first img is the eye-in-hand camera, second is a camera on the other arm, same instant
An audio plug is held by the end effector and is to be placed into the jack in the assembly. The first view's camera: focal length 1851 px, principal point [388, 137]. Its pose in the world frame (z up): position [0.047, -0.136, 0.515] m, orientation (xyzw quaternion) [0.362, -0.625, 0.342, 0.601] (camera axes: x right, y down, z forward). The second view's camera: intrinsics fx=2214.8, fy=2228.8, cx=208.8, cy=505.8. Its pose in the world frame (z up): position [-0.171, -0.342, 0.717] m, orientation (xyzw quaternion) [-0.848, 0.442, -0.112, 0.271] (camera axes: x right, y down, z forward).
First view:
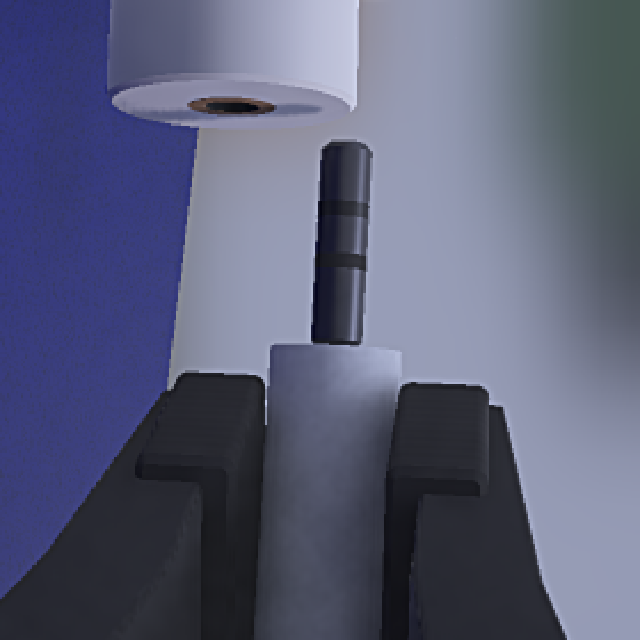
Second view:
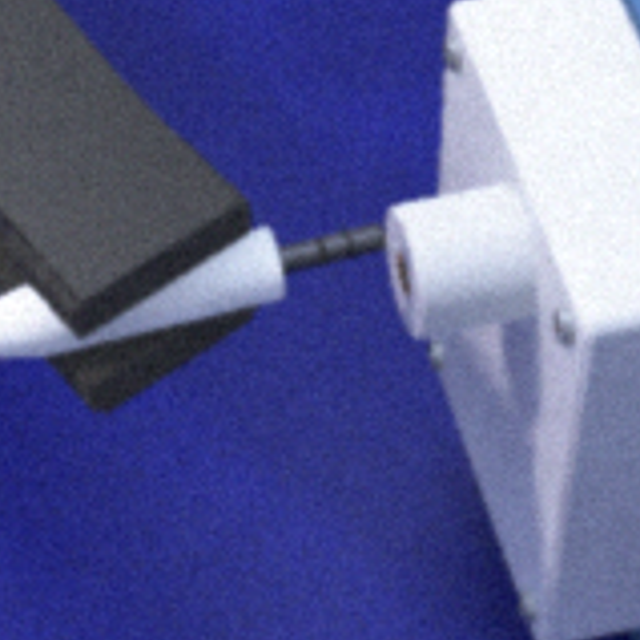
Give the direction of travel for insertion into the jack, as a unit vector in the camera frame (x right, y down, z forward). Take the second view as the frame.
[0.97, -0.21, 0.08]

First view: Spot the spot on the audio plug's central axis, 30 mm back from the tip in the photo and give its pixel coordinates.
[322, 594]

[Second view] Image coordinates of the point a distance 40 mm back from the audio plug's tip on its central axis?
[70, 312]

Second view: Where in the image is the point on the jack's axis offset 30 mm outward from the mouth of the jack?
[173, 323]

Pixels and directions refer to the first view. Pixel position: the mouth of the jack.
[232, 106]

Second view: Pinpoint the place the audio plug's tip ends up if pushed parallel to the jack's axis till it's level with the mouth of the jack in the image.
[404, 231]

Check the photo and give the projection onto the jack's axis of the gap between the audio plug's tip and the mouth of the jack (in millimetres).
2.6 mm

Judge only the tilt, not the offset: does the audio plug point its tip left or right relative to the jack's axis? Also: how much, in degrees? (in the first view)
Right, 2 degrees

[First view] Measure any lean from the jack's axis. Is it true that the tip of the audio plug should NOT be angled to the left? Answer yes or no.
no

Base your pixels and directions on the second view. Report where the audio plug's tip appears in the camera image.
[384, 236]

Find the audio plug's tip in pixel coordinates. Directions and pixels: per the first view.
[347, 143]

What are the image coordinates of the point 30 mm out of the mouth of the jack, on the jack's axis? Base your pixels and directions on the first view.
[217, 553]

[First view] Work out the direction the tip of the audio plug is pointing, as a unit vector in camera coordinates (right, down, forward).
[0.05, -0.98, 0.18]

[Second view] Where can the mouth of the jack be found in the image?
[403, 274]

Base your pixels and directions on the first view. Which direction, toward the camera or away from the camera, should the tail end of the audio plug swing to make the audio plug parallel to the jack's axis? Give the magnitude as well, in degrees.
Toward, 1 degree

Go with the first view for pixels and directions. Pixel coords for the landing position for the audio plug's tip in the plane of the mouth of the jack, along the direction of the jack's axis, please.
[347, 106]

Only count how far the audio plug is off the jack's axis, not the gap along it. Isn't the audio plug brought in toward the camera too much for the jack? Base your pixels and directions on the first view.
Yes

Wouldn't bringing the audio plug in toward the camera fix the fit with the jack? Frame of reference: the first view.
No

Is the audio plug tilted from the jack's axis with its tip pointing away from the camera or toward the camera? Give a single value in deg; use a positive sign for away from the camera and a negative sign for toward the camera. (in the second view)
-1
